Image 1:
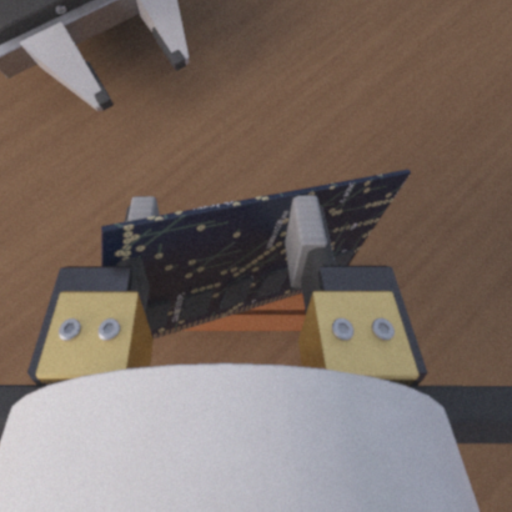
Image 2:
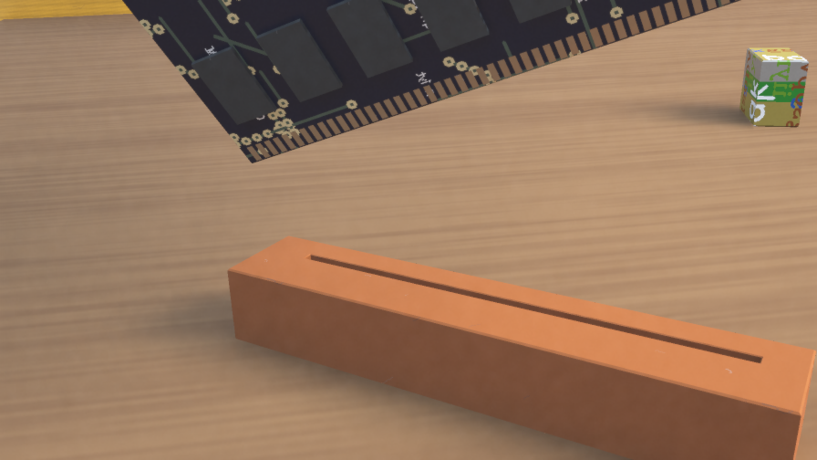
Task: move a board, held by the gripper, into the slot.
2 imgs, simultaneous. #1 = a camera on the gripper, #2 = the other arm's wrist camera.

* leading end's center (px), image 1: (233, 312)
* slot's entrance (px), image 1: (217, 312)
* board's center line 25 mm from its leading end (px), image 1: (248, 274)
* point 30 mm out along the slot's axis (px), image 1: (217, 316)
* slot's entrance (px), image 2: (502, 300)
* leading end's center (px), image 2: (470, 88)
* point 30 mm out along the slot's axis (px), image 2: (504, 151)
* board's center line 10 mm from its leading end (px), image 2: (447, 43)
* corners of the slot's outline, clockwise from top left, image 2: (310, 259), (316, 255), (750, 354), (748, 360)
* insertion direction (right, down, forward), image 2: [0.03, 0.93, 0.38]
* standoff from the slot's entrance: 41.3 mm
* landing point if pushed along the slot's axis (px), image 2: (469, 298)
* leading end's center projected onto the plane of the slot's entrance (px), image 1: (230, 307)
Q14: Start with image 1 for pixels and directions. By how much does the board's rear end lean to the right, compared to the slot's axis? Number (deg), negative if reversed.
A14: +11.1
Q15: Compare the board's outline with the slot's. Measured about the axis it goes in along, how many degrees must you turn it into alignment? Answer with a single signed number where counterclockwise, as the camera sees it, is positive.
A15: -18.9 degrees
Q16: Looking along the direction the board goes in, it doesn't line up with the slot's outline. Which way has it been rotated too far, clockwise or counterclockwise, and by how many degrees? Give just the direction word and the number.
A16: counterclockwise 18.9
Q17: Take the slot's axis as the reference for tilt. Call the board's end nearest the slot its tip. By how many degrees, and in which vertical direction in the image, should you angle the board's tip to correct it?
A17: 29.6° up
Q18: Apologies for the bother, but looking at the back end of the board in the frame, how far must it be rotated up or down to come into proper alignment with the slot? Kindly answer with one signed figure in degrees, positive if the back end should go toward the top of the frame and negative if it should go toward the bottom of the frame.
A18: -29.6°
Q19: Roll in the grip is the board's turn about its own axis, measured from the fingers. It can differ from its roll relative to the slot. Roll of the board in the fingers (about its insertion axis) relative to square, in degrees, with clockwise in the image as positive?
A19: -22.1°
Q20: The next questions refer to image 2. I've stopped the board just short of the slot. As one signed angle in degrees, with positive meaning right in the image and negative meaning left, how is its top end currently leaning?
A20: -22.6°
